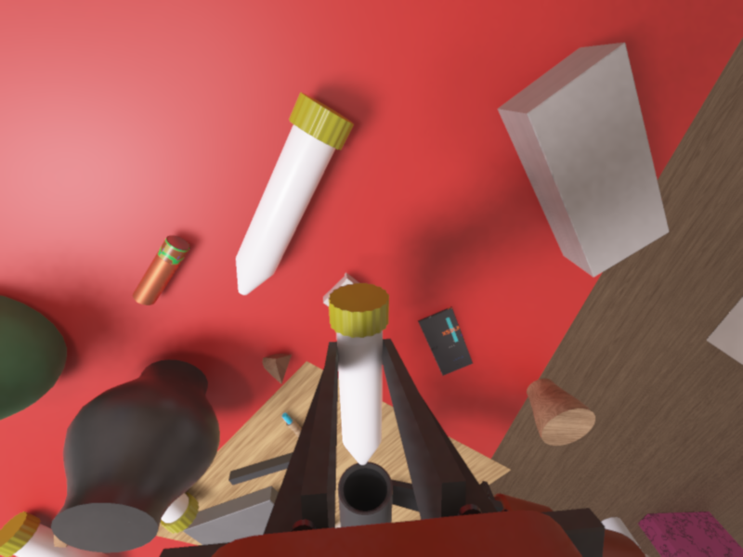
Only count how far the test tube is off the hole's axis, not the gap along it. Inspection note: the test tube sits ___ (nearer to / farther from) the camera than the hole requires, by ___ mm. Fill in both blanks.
Farther from, 16.1 mm
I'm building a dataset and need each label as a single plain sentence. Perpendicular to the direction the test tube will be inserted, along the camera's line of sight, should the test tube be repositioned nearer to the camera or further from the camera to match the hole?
It should be repositioned nearer to the camera.
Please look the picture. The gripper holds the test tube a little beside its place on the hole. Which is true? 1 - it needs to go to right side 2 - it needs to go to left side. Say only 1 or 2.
1
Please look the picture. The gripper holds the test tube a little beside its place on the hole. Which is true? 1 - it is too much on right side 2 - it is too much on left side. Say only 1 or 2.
2
